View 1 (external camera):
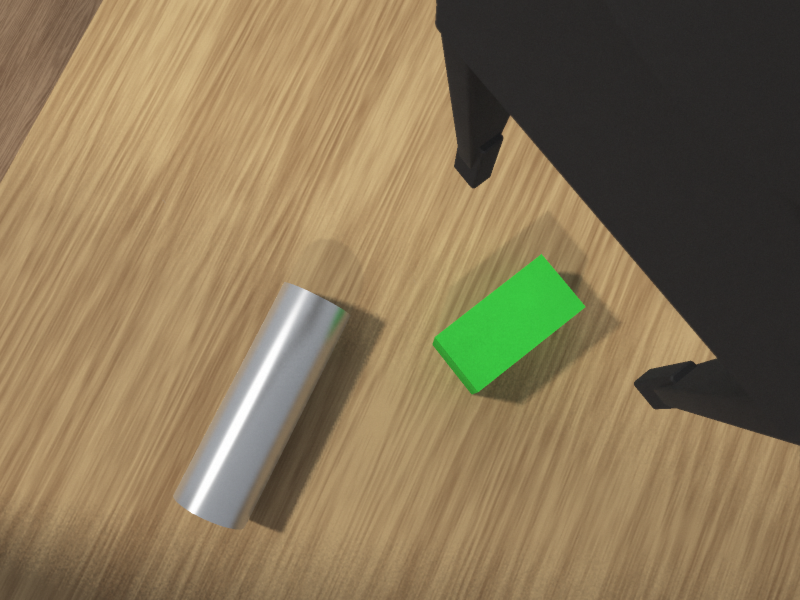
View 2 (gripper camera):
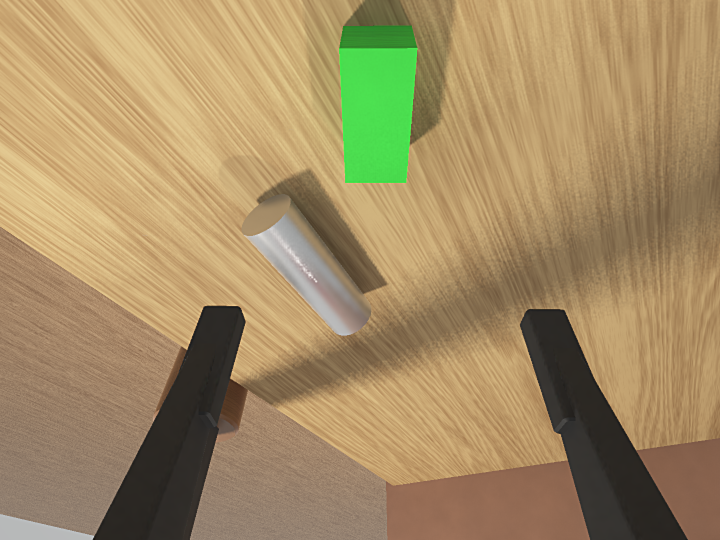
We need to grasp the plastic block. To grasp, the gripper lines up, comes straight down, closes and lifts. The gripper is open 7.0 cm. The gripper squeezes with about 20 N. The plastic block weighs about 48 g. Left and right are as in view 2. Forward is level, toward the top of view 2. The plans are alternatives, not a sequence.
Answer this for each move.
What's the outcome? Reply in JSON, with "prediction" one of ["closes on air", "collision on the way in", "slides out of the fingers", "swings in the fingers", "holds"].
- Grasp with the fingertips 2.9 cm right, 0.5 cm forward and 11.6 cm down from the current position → {"prediction": "collision on the way in"}
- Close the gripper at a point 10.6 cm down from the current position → {"prediction": "holds"}
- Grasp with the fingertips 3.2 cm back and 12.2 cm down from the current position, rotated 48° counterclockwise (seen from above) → {"prediction": "slides out of the fingers"}
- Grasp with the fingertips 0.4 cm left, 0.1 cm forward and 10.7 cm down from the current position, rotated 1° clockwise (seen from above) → {"prediction": "holds"}
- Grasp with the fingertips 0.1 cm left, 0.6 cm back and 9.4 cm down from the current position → {"prediction": "closes on air"}
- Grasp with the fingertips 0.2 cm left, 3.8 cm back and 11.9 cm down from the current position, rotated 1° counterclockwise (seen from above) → {"prediction": "closes on air"}
